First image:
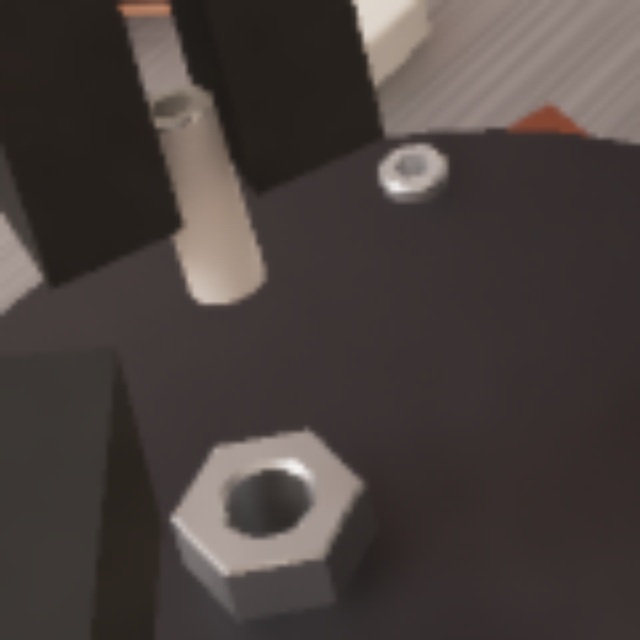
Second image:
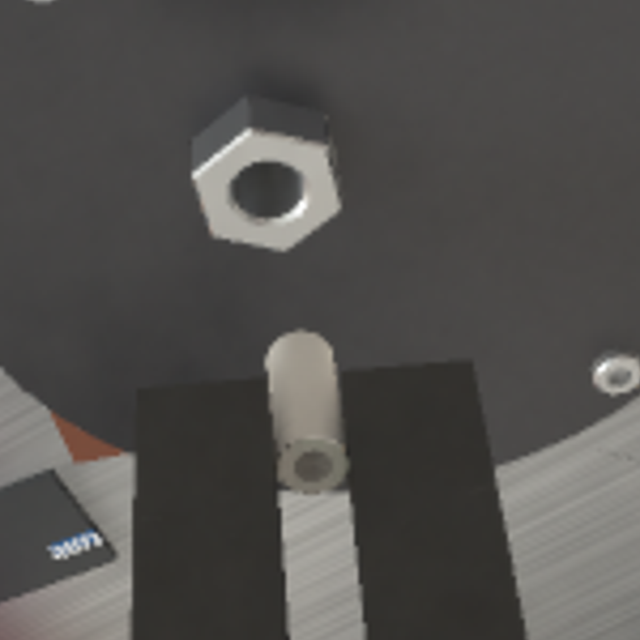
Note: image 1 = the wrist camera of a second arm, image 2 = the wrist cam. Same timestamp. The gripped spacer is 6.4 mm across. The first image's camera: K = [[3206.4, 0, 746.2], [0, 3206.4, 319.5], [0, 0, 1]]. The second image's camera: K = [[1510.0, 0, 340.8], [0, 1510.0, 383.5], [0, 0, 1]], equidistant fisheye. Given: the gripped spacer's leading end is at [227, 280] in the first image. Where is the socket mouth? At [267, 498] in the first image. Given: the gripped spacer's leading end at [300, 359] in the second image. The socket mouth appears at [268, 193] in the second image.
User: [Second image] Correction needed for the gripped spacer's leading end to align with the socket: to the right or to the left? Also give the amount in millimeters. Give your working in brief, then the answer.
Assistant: Leading end at [300, 359], socket at [268, 193]
Gap along the axis ≈ 27.1 mm
Pushed straight in, it lands at [286, 192]
Its miss has a component of 17.5 px to the right
Scale that way ≈ 9.03 px/mm
Offset = 17.5 / 9.03 = 1.9 mm
Answer: Left, 1.9 mm

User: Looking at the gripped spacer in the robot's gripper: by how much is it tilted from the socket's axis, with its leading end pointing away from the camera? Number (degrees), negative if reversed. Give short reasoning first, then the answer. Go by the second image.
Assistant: If it were straight, the gripped spacer would be seen about 43° from end-on
It's seen about 32° from end-on
Its rear end leans 43 - 32 = 11° nearer to the camera, so its leading end points further from the camera
Answer: 11

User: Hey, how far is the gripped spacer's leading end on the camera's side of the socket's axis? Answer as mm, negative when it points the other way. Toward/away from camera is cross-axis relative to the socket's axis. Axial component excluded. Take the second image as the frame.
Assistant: 0.1
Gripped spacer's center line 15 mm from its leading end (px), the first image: [181, 133]
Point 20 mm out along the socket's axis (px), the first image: [223, 348]
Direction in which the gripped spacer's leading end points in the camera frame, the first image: [0.16, 0.79, 0.59]
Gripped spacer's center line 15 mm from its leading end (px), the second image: [311, 448]
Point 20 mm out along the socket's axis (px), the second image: [276, 313]
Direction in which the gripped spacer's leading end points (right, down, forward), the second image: [-0.09, -0.54, 0.84]
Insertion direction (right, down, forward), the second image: [-0.08, -0.70, 0.71]
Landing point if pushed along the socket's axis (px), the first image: [286, 488]

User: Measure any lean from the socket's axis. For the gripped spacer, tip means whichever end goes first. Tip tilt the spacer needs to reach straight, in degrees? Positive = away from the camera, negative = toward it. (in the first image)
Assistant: +11°

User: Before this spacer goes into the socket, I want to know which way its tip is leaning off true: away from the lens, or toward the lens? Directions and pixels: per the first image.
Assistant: Toward the lens
